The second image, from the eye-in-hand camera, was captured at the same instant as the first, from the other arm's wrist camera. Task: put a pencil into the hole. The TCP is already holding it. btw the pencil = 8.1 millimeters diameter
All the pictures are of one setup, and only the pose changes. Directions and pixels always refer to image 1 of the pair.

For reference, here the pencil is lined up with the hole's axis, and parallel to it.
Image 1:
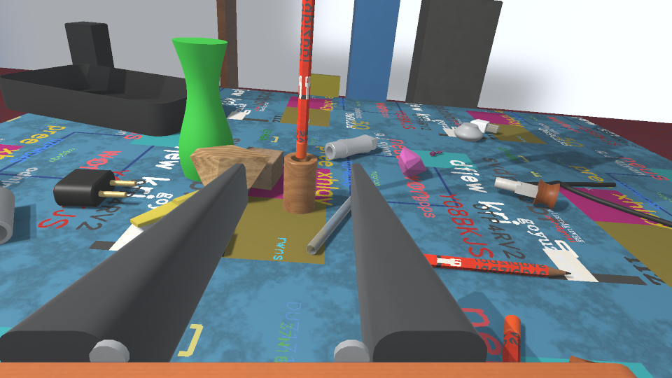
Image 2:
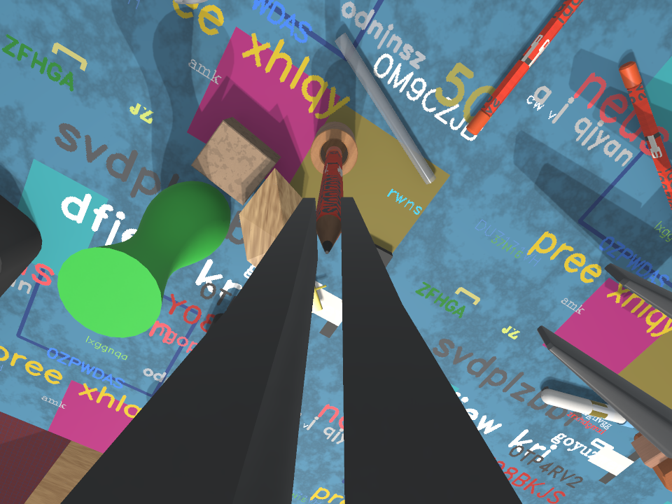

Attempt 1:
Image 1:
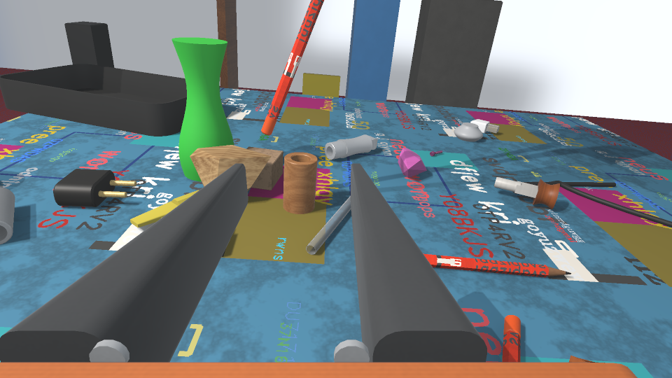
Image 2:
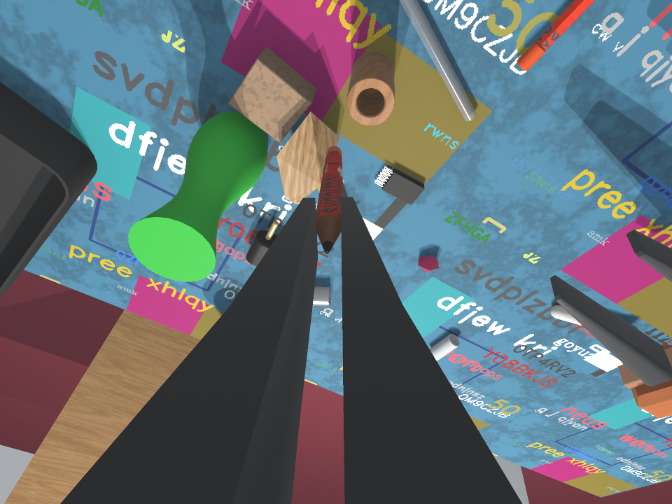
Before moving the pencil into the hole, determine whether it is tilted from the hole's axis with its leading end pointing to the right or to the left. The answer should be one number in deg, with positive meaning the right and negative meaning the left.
-19.8

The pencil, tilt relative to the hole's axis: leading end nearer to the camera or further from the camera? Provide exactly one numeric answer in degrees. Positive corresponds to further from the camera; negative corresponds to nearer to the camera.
-4.1

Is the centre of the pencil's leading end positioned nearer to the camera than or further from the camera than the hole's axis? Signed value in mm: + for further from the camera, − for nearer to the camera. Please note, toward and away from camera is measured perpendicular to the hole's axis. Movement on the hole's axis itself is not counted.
6.8
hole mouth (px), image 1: (301, 157)
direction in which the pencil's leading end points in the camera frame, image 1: [-0.41, 0.86, 0.31]

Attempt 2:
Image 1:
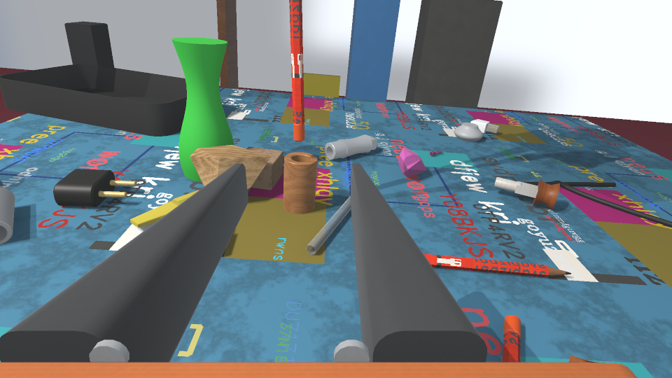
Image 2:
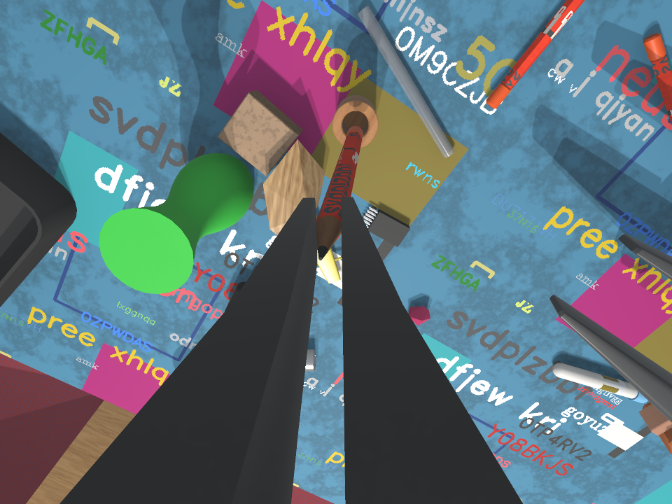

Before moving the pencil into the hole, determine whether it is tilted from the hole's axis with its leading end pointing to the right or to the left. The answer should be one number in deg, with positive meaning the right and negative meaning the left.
3.9

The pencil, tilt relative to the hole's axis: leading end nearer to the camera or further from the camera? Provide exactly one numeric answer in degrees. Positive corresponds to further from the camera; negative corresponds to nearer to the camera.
-1.3

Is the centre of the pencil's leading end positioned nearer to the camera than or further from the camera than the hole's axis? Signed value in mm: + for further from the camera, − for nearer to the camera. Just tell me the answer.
-1.3
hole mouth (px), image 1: (301, 157)
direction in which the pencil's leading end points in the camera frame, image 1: [-0.01, 0.91, 0.42]
